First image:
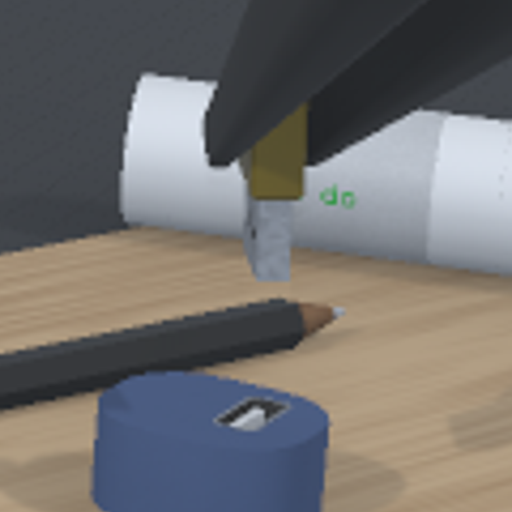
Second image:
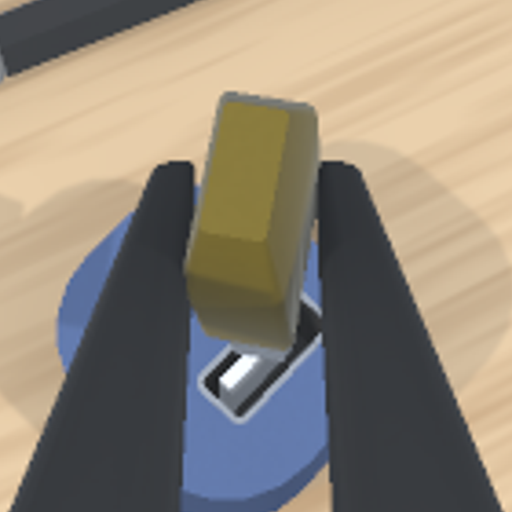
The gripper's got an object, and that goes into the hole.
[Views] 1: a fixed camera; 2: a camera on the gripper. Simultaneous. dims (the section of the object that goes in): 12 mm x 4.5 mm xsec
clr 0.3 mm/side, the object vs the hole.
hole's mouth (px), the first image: (252, 413)
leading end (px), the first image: (266, 265)
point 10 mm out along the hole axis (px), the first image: (259, 342)
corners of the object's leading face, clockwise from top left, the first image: (242, 248), (275, 247), (290, 282), (256, 283)
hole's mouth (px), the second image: (265, 353)
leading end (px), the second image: (271, 287)
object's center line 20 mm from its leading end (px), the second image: (257, 226)
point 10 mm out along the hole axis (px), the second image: (268, 323)
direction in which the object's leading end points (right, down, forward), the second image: [0.06, 0.42, 0.90]
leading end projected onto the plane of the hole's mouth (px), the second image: (265, 352)
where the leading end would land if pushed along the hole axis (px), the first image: (252, 413)
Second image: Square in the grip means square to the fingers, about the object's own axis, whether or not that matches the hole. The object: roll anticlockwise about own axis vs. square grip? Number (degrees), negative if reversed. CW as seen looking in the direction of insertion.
-10.7
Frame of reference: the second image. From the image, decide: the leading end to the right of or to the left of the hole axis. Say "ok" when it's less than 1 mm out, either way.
ok
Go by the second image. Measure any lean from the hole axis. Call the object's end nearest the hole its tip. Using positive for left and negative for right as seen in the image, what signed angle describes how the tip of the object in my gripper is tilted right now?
-4.1°
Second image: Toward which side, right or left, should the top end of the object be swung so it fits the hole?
right
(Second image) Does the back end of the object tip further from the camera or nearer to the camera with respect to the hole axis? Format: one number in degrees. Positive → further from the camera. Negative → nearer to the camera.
-4.8
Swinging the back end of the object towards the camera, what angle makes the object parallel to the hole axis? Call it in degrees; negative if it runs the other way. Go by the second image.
-4.8
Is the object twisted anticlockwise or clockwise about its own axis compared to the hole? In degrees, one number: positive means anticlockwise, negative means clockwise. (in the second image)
32.5
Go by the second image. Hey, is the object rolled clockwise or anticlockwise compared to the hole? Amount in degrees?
32.5 deg anticlockwise
